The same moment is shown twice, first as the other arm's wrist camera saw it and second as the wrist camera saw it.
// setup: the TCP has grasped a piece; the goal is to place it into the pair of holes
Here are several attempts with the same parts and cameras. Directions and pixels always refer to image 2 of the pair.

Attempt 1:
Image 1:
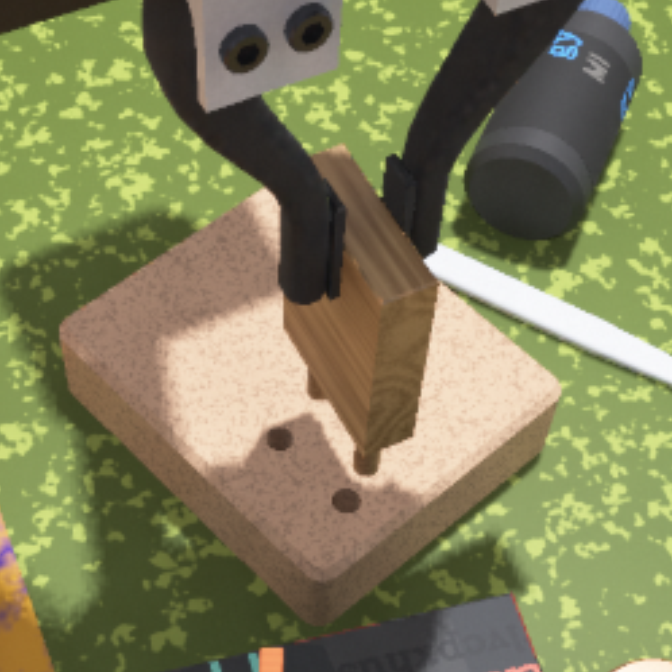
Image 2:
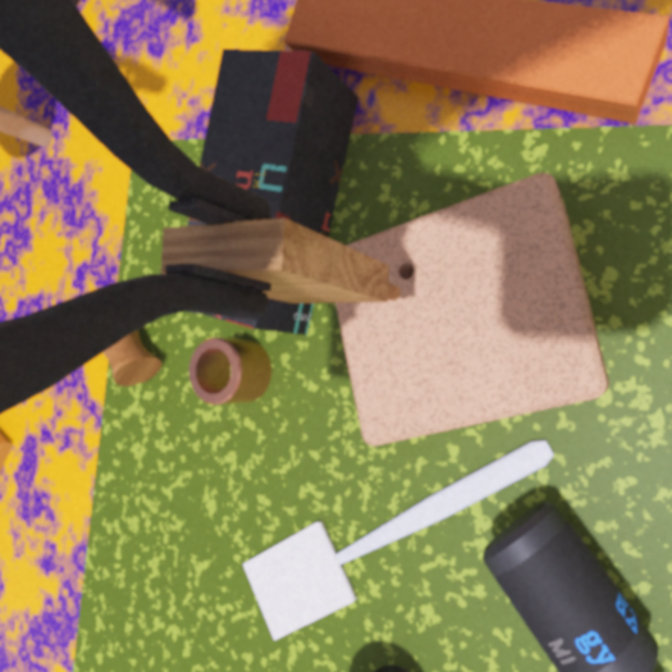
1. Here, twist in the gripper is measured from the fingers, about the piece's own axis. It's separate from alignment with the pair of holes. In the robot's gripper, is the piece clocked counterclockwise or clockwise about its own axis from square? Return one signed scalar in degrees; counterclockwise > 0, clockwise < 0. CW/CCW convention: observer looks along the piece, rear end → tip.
0

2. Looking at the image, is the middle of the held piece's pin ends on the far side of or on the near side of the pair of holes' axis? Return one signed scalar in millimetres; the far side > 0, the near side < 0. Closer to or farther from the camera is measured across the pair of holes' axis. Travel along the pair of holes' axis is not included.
-2.2

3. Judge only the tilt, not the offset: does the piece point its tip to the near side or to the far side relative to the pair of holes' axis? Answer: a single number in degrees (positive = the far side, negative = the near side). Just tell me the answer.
0

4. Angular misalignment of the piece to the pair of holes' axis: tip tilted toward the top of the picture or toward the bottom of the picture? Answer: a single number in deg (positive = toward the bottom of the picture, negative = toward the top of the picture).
0

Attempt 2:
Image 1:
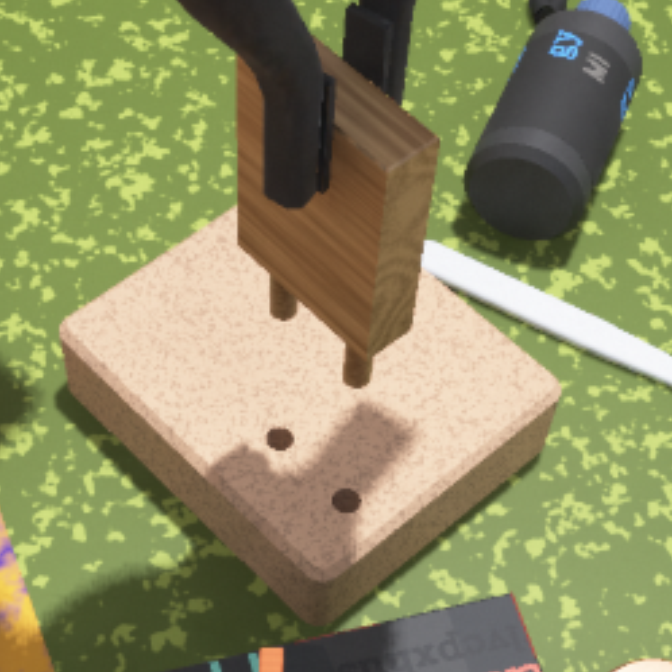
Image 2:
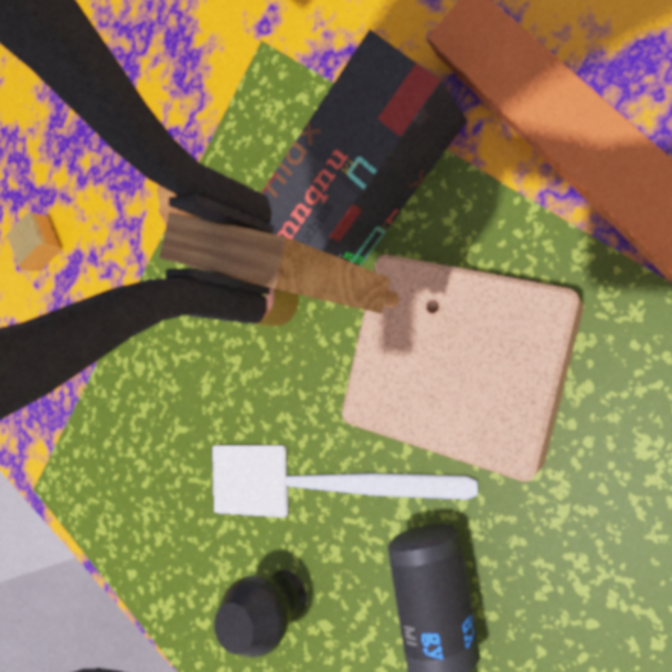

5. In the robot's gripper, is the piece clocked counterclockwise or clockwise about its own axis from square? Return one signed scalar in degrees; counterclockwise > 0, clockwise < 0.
-13

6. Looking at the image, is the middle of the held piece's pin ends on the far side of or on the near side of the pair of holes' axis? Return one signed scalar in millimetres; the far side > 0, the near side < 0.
-2.2

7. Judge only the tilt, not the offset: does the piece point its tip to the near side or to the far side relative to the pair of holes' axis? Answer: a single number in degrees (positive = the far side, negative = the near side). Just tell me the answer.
0

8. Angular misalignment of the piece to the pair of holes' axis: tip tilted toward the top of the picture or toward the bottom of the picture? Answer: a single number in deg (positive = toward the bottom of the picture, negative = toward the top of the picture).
0

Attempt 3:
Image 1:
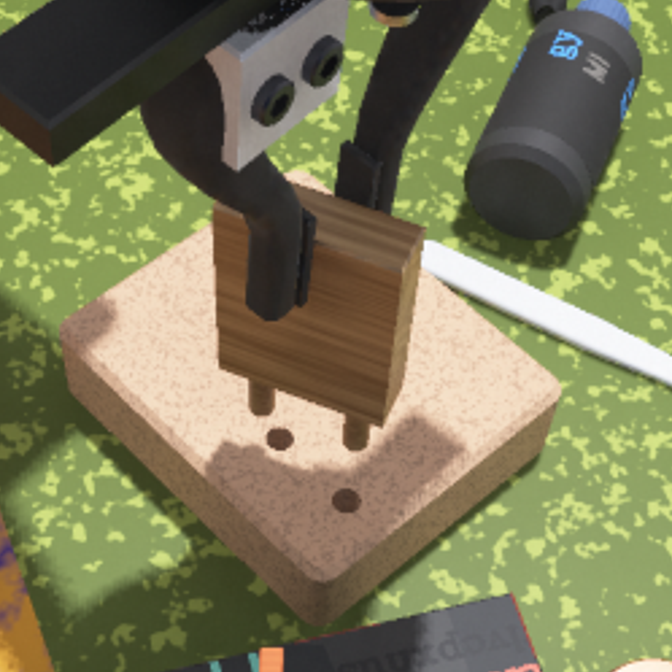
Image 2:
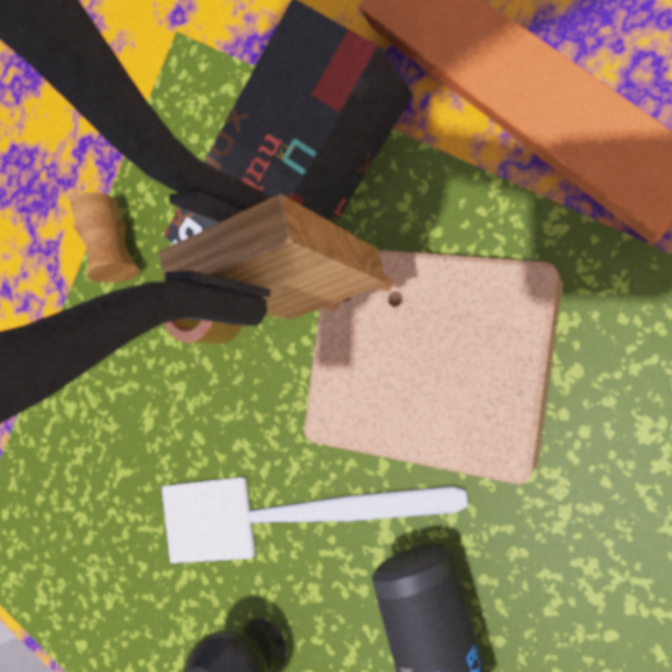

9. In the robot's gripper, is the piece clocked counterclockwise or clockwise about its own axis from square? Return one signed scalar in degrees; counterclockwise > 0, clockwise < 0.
19

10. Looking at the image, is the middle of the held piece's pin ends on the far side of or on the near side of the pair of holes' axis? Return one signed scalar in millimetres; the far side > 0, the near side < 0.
-2.6

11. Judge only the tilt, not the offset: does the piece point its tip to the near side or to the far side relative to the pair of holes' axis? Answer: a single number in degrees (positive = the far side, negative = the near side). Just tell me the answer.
-1

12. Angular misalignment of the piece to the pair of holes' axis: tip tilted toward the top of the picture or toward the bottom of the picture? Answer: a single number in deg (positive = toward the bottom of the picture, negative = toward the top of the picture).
1

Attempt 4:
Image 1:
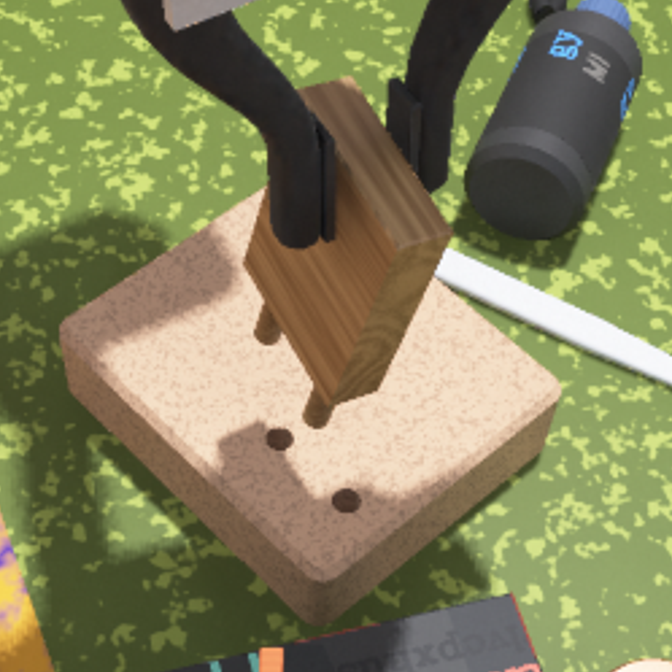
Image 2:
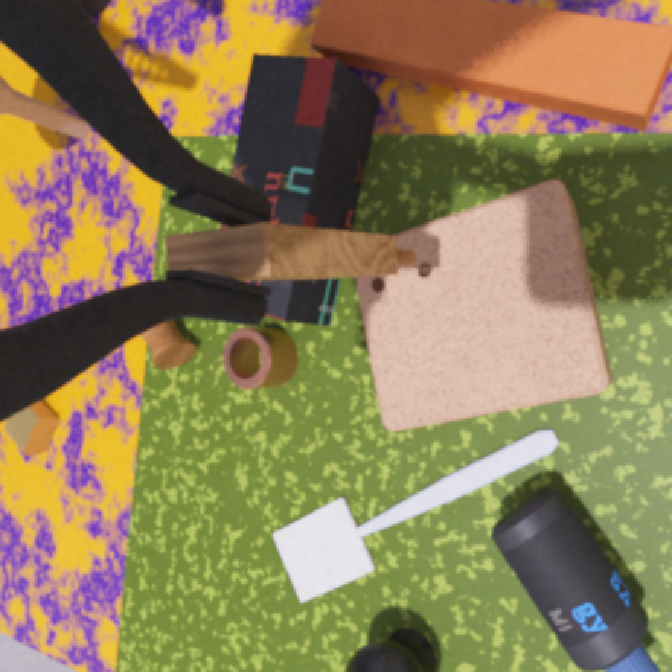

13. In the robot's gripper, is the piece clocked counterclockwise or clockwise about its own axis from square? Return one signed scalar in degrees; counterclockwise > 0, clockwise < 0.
-1

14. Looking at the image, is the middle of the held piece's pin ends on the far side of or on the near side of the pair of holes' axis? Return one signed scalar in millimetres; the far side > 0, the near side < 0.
-5.5

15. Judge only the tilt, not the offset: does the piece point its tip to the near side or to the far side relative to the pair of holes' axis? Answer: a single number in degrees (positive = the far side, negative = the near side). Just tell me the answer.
-4

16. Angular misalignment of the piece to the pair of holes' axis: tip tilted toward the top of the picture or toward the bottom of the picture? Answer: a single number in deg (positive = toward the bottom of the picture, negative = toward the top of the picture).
-11
